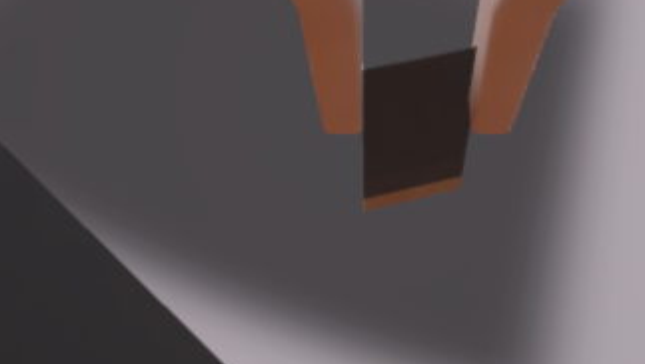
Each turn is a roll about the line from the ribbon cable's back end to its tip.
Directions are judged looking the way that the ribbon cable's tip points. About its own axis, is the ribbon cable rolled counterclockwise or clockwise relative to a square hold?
Counterclockwise
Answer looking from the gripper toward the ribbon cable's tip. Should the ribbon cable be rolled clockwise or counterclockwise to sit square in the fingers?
Clockwise
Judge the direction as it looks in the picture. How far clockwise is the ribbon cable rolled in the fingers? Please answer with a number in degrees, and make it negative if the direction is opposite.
-15
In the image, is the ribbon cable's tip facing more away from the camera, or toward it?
Away
